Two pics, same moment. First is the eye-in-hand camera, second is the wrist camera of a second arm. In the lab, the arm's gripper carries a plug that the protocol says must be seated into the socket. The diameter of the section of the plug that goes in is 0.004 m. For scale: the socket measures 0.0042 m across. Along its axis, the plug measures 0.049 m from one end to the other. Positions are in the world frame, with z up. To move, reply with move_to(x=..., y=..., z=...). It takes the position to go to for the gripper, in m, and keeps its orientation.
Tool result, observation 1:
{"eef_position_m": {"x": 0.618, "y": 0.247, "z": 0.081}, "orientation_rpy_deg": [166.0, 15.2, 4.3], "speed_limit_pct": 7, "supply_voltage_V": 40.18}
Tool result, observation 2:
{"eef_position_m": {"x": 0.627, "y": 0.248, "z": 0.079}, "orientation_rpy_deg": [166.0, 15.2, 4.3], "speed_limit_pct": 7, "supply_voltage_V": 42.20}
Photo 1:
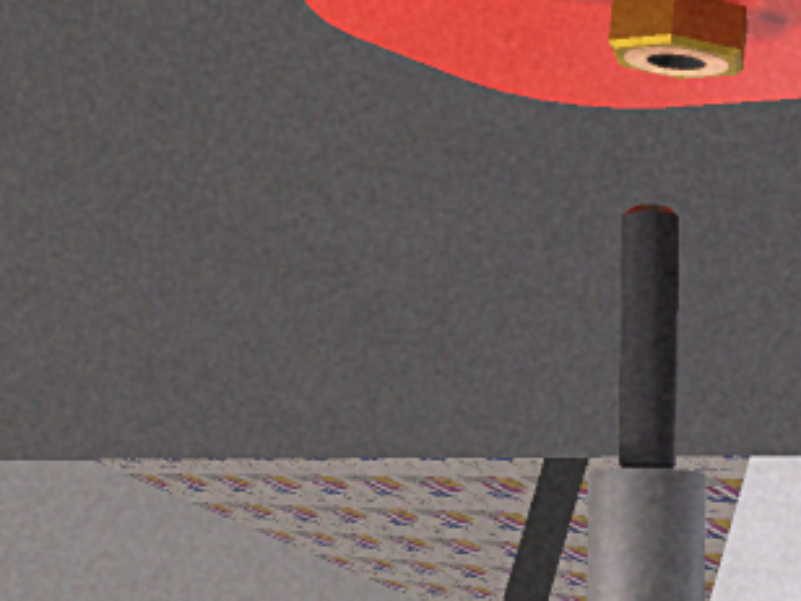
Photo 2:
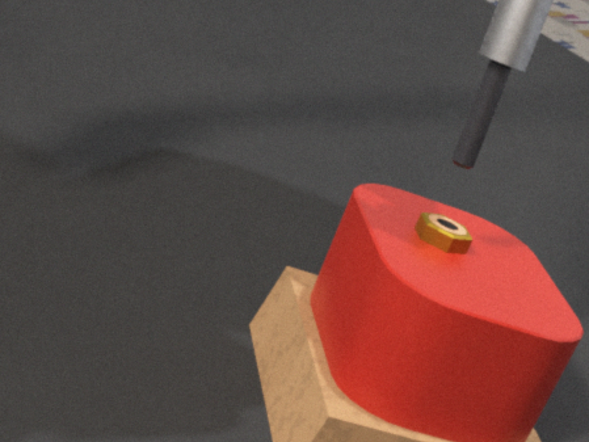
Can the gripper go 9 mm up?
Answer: move_to(x=0.627, y=0.248, z=0.088)
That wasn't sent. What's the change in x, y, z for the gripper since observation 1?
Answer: {"x": 0.009, "y": 0.001, "z": -0.002}
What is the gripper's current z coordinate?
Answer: 0.079 m
